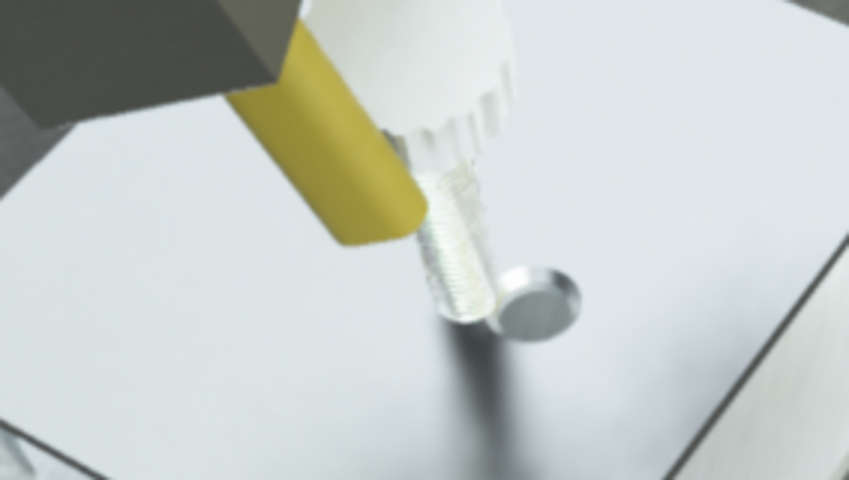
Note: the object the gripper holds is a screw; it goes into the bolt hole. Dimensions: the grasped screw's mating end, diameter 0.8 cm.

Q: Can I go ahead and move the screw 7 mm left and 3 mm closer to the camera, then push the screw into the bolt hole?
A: Not yet. That move goes the wrong way. Swing the screw's rear end 14° farther from the camera, pivoting on its leading end. Move the screw 7 mm right and 3 mm closer to the camera. Then push it straight in.
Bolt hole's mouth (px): (533, 304)
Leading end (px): (466, 291)
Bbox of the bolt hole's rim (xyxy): [495, 275, 571, 334]
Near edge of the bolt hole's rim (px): (539, 333)
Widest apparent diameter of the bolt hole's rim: 76 px
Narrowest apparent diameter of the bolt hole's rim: 59 px
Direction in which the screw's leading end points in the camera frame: [-0.02, 0.32, 0.95]
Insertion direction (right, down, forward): [0.03, 0.54, 0.84]
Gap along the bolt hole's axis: 1 mm
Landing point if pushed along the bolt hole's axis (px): (467, 297)
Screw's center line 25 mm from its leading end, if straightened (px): (431, 139)
